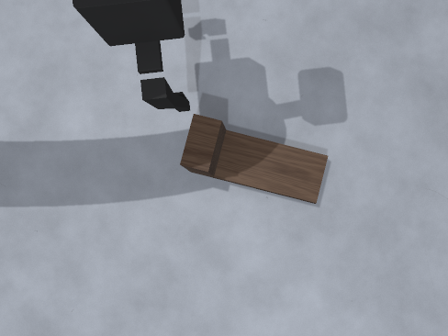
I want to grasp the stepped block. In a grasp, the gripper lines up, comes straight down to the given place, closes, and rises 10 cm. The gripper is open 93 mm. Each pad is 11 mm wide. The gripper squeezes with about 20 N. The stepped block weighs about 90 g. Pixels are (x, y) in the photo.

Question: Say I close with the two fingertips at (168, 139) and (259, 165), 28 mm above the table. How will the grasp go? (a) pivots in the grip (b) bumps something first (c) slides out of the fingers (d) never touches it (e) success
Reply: e
